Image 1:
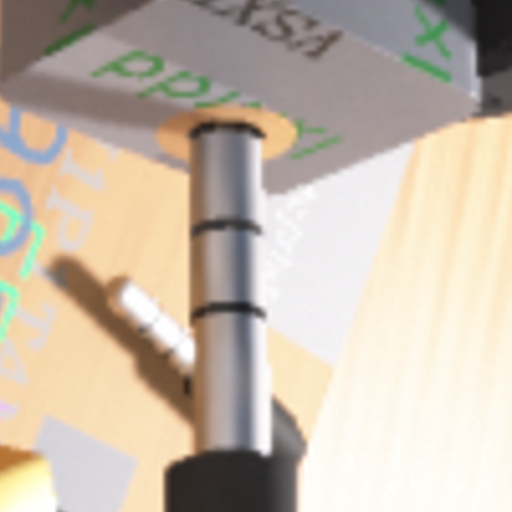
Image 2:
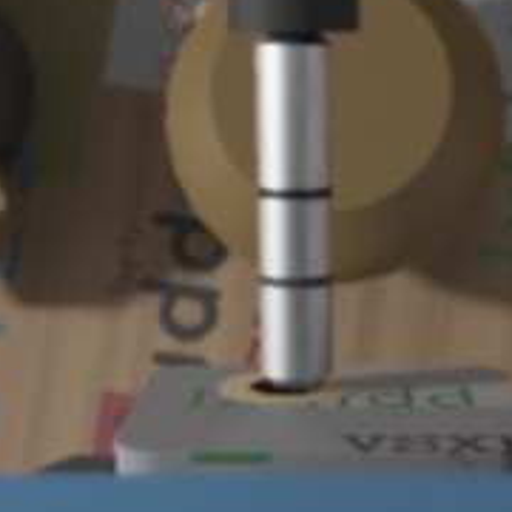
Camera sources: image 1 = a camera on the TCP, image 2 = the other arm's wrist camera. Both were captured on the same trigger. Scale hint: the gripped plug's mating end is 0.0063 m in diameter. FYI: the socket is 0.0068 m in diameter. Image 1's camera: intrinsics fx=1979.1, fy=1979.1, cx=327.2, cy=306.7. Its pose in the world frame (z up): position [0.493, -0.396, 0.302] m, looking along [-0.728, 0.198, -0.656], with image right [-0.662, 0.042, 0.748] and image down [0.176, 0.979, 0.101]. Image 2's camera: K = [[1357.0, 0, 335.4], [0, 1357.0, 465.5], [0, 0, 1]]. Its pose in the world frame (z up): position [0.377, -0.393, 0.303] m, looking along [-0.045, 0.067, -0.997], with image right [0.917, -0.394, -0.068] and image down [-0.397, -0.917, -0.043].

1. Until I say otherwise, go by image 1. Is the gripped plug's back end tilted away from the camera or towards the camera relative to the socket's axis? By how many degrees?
0 degrees
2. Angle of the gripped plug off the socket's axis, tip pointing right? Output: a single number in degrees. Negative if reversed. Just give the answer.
0
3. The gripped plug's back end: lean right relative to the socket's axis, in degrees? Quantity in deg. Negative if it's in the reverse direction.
0
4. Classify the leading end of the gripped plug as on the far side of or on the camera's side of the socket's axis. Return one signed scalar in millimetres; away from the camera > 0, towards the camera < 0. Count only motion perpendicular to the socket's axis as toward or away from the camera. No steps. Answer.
-1.3
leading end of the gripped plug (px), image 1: [224, 137]
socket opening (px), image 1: [226, 136]
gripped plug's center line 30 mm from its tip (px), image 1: [231, 469]
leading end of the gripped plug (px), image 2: [297, 381]
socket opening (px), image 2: [286, 386]
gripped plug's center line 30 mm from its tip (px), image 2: [294, 32]
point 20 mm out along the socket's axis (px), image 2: [283, 162]
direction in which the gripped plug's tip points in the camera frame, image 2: [0.00, 0.95, 0.31]
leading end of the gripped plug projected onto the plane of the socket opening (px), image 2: [297, 389]
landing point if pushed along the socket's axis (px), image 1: [224, 129]
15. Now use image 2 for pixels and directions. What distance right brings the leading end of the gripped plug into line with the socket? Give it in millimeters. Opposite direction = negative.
-1.0
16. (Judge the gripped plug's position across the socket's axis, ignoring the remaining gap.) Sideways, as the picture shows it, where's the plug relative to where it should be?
Too far right
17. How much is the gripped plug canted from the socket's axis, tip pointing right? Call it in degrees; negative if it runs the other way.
0
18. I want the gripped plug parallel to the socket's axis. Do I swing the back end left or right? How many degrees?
0 degrees
